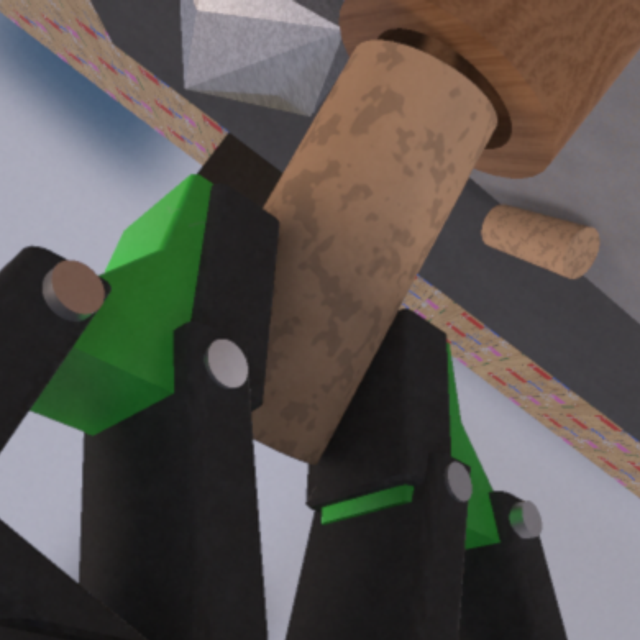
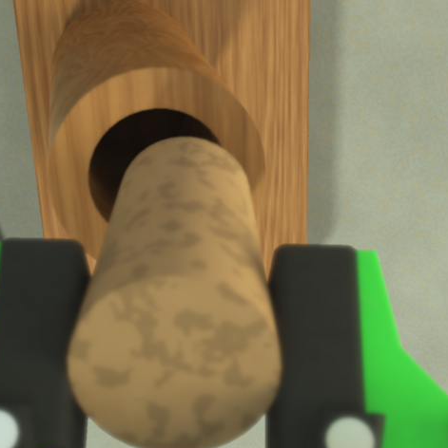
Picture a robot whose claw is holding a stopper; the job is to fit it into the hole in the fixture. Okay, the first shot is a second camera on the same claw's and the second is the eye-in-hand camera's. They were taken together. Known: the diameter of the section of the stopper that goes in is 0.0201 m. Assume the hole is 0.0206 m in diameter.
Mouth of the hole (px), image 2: (158, 177)
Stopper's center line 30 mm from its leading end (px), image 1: (300, 313)
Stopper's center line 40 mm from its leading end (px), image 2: (176, 343)
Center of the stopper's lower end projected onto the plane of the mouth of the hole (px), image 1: (439, 71)
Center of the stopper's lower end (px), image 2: (185, 199)

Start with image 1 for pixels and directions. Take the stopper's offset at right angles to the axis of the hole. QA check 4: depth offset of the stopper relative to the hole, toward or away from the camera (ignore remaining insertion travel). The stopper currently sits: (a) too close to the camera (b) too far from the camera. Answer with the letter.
a

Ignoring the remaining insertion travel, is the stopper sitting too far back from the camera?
No.

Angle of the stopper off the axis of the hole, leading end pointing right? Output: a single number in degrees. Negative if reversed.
-9

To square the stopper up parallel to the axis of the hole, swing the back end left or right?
Left
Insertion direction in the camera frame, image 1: [0.61, -0.79, -0.02]
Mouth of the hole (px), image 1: (441, 92)
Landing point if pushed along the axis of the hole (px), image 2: (182, 192)
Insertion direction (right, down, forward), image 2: [-0.15, -0.43, 0.89]

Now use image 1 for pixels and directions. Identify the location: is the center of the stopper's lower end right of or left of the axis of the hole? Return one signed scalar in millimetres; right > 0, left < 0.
-1.8

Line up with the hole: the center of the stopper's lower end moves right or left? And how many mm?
Right, 1.8 mm
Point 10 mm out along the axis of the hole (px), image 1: (391, 156)

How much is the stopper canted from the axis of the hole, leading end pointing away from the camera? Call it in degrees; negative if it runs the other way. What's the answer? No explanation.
-2

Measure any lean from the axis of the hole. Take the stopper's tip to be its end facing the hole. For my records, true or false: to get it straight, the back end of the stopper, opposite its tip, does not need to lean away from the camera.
True
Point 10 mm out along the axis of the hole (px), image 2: (166, 200)
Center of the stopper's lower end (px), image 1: (423, 90)
